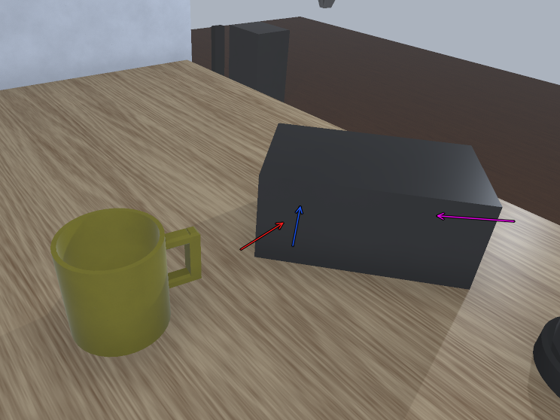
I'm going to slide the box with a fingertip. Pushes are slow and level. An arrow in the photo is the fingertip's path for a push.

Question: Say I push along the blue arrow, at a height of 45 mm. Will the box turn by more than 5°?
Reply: Yes.
